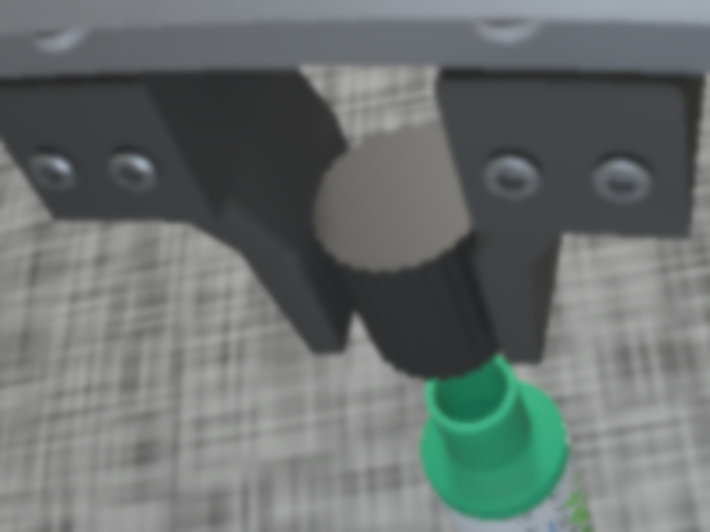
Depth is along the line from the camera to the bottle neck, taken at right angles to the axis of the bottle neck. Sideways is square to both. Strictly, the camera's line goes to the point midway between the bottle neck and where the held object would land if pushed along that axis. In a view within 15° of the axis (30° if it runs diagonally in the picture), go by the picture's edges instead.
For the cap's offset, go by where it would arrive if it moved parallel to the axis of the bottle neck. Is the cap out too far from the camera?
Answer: No

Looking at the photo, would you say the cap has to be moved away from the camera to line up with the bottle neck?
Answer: Yes

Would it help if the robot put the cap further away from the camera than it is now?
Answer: Yes
